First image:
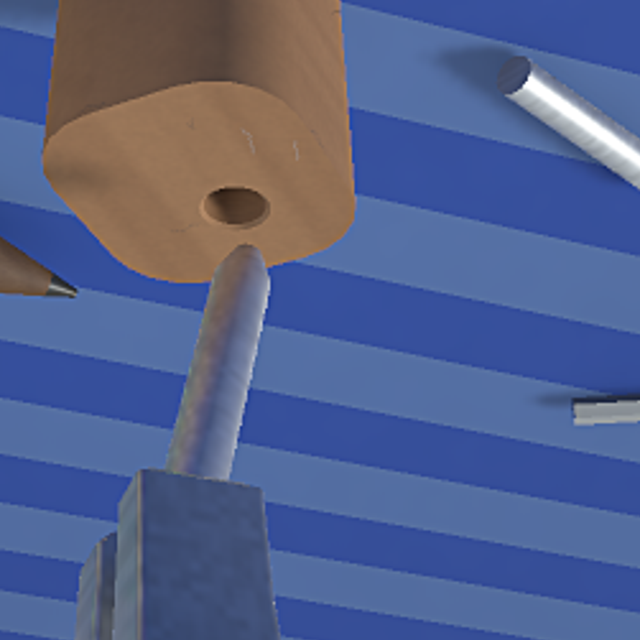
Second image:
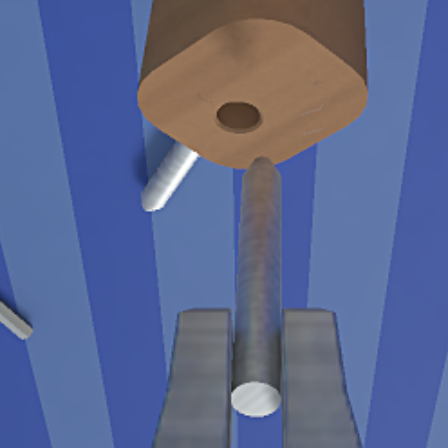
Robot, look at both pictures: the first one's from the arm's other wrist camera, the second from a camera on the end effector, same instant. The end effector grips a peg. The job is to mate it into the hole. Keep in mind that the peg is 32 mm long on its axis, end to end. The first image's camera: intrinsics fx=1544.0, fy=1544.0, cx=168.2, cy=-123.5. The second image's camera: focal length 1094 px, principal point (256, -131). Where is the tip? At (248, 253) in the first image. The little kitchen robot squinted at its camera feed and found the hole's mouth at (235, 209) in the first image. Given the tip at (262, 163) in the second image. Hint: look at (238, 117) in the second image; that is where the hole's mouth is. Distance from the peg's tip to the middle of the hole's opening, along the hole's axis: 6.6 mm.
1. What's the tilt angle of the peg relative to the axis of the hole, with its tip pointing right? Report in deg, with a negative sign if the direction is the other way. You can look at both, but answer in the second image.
-1
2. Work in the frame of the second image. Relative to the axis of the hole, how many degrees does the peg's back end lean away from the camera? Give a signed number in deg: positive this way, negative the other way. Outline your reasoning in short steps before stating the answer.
If it were straight, the peg would be seen about 54° from end-on
It's seen about 41° from end-on
Its back end leans 54 - 41 = 13° toward the camera, so its tip points away from the camera
Answer: -13
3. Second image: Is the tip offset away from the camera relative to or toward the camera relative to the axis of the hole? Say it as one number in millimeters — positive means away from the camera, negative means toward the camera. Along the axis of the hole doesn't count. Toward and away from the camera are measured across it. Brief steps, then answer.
The second image: tip at (262, 163), hole at (238, 117)
The first image: tip at (248, 253), hole at (235, 209)
Let g be the gap along the axis, d the offset away from the second image's camera, and s the offset to the right in the second image
s ≈ 3.2 mm
In the second image it looks 5.0 mm out along the axis: 0.78 g + 0.62 d - 0.01 s = 5.0
In the first image it looks 1.0 mm across the axis (right is positive): 0.93 d + 0.37 s = 1.0
Solving: g = 6.6 mm, d = -0.2 mm
Answer: -0.2
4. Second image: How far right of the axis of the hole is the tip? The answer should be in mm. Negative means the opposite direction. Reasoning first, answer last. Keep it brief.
Tip at (262, 163), hole at (238, 117)
Gap along the axis ≈ 6.6 mm
Pushed straight in, it lands at (264, 118)
Its miss has a component of 26.5 px right
Scale that way ≈ 8.19 px/mm
Offset = 26.5 / 8.19 = 3.2 mm
Answer: 3.2
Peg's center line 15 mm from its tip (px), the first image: (210, 411)
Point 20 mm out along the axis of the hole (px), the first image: (236, 426)
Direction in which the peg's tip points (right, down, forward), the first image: [0.22, -0.58, 0.78]
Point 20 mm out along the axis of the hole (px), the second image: (227, 266)
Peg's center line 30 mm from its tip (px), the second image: (256, 385)
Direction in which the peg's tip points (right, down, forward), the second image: [0.02, -0.44, 0.90]
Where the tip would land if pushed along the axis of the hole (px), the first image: (247, 186)
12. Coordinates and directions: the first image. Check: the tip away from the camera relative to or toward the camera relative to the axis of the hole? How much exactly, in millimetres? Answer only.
Toward, 3.1 mm
